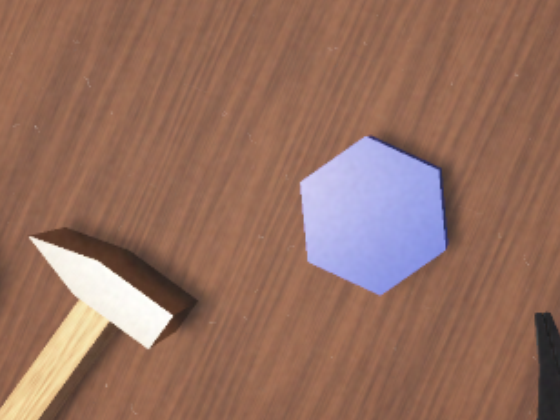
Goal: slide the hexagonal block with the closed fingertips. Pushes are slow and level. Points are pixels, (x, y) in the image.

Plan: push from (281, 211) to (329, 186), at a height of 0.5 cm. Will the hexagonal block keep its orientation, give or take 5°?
No.
